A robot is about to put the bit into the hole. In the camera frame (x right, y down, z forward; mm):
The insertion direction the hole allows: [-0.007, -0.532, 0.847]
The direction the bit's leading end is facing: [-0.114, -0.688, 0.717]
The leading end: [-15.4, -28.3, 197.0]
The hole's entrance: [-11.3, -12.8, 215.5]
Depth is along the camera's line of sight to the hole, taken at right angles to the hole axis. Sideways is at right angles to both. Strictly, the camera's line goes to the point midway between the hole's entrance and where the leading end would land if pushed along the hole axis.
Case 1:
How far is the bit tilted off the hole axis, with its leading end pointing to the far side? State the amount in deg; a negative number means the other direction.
-11
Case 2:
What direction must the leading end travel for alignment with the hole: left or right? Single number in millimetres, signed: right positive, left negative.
+7
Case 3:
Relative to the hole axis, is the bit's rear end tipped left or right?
Right
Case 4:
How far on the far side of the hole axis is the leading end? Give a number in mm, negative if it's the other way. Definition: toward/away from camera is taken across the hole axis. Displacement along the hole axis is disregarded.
-22
